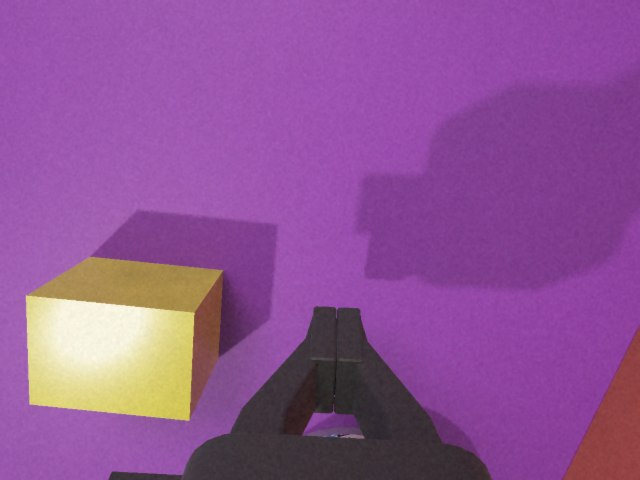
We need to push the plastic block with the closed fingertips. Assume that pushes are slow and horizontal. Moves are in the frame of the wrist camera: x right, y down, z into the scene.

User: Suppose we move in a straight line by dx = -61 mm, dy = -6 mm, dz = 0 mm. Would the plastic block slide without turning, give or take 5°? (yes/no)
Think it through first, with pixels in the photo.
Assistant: The push goes from (335, 331) to (150, 314).
In the photo, it goes mostly left.
The center of mass is at (135, 331). Projected to the push's height, it's at (118, 350).
The push's line passes above the center of mass.
Pushing left, above the center of mass, turns it counterclockwise.
Answer: no
